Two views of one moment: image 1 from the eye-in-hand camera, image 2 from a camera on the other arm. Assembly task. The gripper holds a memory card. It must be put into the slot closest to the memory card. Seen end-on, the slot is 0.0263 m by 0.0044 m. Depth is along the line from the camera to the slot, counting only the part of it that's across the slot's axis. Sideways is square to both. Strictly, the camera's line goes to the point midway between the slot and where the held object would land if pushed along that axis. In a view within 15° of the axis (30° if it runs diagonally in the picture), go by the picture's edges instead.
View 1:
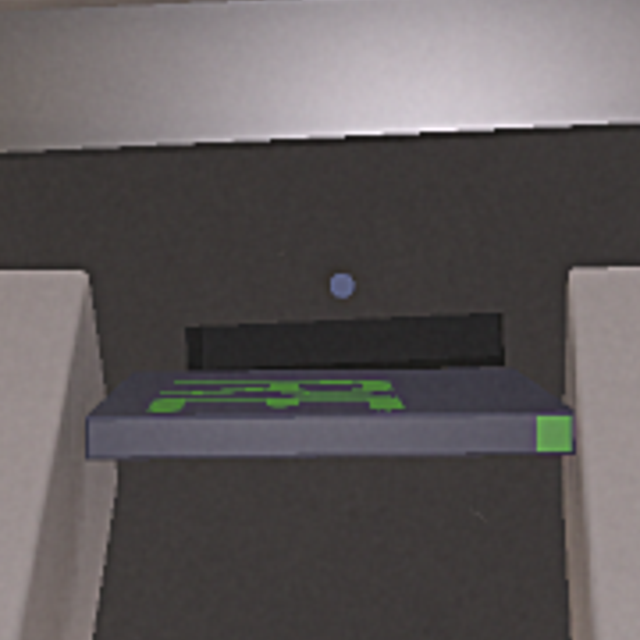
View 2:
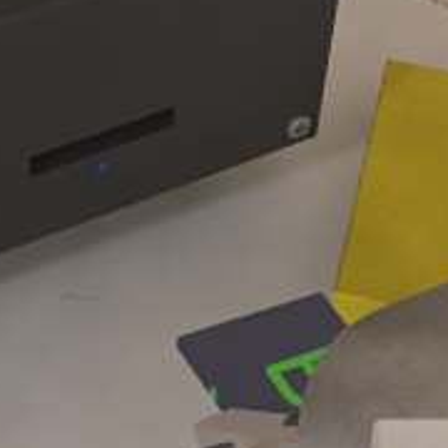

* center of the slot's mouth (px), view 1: (344, 346)
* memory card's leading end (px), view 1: (324, 386)
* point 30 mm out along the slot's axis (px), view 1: (327, 372)
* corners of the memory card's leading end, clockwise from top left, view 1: (134, 371), (513, 368), (513, 401), (134, 405)
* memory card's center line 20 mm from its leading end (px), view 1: (328, 414)
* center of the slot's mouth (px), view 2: (102, 141)
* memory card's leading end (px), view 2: (248, 318)
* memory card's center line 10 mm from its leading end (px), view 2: (284, 365)
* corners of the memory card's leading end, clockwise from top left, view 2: (177, 335), (320, 290), (318, 300), (175, 346)
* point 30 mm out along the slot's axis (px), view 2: (205, 263)
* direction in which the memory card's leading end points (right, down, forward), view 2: [-0.44, -0.61, 0.66]
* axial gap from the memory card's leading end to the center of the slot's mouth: 42.3 mm
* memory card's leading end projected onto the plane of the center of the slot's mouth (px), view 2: (101, 142)
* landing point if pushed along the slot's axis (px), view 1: (348, 345)

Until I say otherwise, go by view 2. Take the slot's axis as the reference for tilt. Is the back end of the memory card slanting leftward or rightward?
It slants leftward.

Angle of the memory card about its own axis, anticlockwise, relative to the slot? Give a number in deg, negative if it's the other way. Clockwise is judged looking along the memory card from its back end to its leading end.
-2

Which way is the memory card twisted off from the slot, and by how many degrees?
Clockwise, 2°

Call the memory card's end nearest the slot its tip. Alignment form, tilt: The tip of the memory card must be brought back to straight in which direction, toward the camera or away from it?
The tip must be brought back 2° toward the camera.

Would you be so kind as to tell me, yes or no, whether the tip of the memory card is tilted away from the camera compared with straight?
Yes
